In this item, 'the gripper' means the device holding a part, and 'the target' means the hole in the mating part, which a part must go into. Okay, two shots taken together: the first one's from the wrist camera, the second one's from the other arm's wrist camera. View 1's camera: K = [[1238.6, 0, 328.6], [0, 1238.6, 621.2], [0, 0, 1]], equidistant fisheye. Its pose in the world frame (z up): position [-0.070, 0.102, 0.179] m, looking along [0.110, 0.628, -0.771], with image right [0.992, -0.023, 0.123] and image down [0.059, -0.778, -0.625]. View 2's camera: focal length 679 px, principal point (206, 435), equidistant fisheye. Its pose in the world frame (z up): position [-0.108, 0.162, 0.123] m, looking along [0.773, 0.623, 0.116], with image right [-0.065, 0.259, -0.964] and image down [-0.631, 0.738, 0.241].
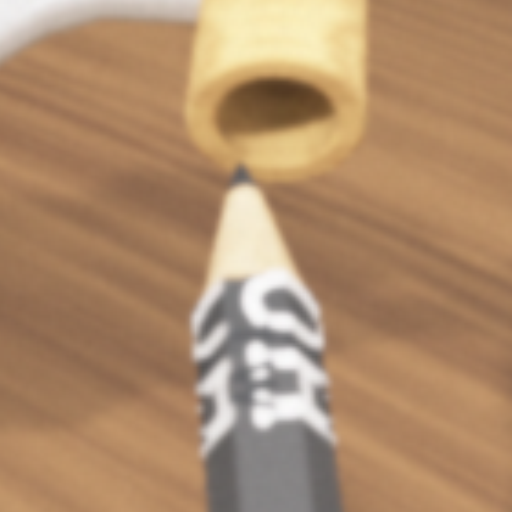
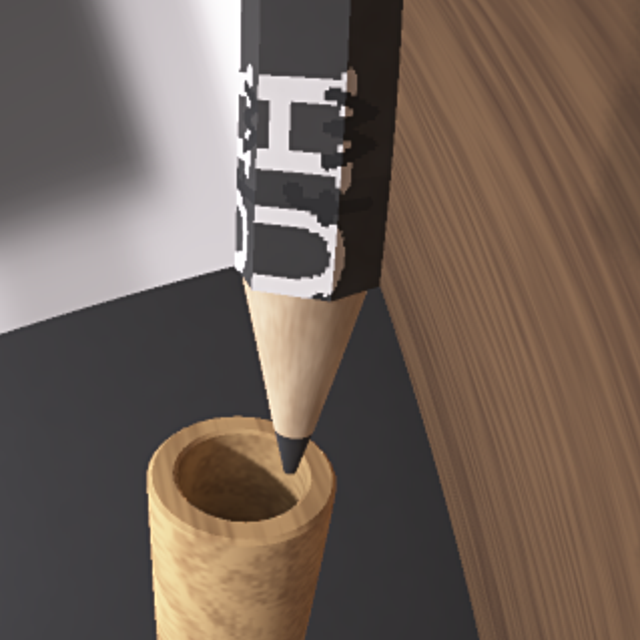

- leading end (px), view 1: (241, 166)
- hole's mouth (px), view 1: (276, 123)
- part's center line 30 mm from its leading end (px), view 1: (269, 456)
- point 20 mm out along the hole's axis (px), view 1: (267, 300)
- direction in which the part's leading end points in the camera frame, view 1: [-0.11, -0.92, 0.38]
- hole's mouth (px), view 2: (242, 471)
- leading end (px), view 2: (289, 471)
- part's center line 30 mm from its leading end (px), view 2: (317, 63)
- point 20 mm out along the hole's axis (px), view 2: (256, 245)
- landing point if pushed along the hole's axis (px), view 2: (287, 493)
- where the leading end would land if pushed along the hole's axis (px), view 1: (242, 147)
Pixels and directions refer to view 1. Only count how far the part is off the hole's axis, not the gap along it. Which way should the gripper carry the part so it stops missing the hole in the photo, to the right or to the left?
It should carry it to the right.
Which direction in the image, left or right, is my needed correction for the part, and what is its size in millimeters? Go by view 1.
Right, 2.8 mm
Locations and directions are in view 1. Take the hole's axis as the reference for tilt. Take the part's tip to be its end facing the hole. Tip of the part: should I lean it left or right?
Right.
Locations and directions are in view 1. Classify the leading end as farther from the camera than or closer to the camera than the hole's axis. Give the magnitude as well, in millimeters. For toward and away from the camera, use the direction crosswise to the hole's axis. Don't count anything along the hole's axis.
farther, 3.2 mm
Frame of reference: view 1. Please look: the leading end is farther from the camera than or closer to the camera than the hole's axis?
farther
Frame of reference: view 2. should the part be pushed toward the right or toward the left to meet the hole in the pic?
toward the left
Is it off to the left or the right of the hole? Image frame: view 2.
right
